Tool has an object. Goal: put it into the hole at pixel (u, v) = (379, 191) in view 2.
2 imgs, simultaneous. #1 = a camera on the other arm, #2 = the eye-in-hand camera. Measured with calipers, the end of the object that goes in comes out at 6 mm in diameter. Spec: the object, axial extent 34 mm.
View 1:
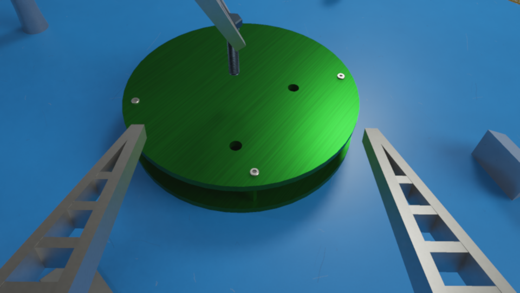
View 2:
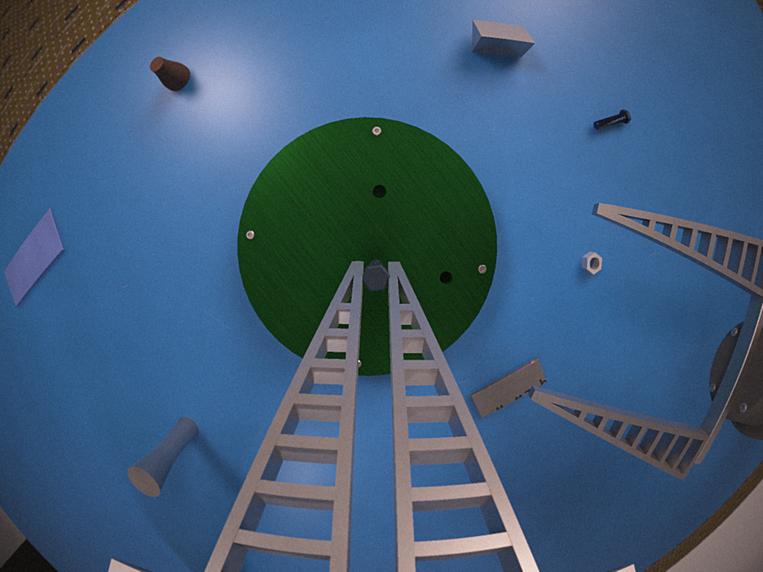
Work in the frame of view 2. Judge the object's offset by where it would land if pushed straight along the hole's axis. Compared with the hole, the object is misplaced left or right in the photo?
Left
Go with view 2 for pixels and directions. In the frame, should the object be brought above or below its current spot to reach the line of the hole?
Above
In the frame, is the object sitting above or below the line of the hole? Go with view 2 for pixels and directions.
Below
